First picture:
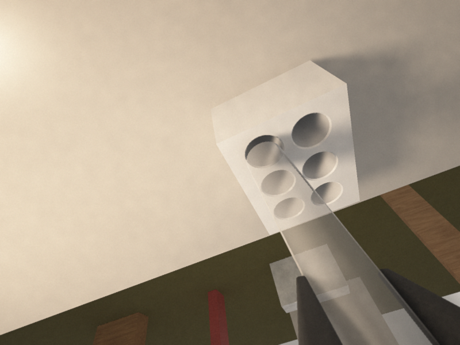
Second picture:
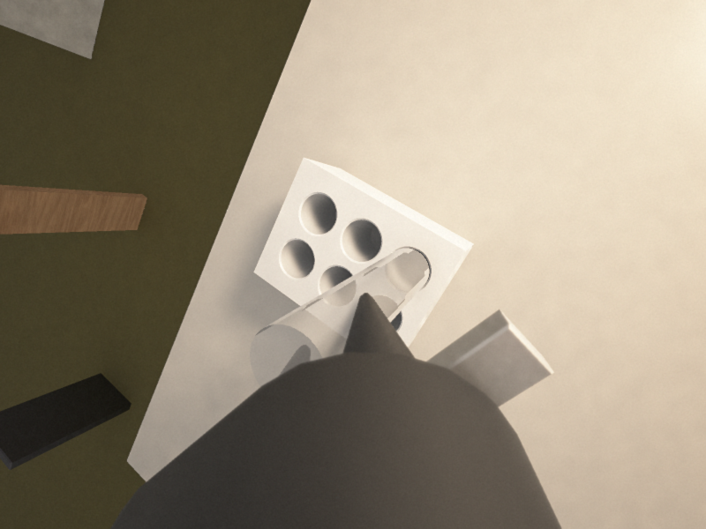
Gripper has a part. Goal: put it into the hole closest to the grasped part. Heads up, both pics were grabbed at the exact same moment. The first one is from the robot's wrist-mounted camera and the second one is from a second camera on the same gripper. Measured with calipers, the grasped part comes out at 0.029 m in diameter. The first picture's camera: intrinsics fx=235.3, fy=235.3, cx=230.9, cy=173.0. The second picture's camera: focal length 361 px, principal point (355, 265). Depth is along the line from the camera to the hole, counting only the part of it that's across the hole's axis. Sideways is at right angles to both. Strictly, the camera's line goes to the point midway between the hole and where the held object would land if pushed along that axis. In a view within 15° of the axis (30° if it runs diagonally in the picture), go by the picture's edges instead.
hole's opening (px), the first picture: (264, 152)
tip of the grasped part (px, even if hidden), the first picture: (264, 157)
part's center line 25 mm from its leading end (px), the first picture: (276, 176)
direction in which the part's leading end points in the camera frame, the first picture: [-0.22, -0.56, 0.80]
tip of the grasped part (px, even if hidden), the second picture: (407, 269)
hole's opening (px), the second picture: (407, 270)
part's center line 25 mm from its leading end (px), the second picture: (395, 279)
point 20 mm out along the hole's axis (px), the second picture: (399, 274)
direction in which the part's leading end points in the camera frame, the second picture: [0.41, -0.22, 0.89]
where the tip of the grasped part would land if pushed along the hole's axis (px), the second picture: (410, 268)
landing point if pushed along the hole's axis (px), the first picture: (261, 152)

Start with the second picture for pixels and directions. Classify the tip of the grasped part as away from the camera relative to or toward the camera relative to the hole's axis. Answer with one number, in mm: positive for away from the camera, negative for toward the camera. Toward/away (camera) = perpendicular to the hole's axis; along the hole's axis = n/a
-2.3

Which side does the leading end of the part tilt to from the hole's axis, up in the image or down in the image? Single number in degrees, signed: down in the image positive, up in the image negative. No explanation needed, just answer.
-4

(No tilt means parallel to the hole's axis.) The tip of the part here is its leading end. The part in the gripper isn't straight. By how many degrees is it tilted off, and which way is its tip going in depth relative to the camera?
4°, tip toward the camera

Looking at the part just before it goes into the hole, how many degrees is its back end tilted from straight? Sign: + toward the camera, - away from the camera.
-4°
